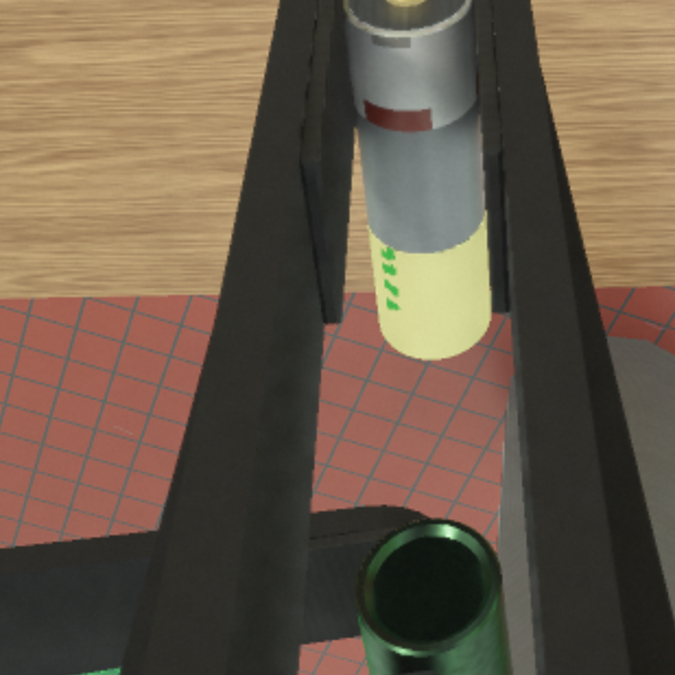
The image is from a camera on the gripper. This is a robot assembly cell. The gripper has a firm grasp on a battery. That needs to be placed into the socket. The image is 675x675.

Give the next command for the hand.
Swing the battery's tail end 3 degrees farther from the camera, pivoting on its tip. Move the battery 5.9 mm left and 11.8 mm closer to the camera. Then slide it straight in.
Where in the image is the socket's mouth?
[428, 581]
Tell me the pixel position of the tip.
[435, 316]
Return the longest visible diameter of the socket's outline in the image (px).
116 px
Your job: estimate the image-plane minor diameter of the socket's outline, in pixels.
102 px
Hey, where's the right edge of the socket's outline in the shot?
[483, 570]
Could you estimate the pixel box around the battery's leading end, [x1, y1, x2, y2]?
[379, 274, 490, 361]
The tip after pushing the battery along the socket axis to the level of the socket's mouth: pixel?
[459, 497]
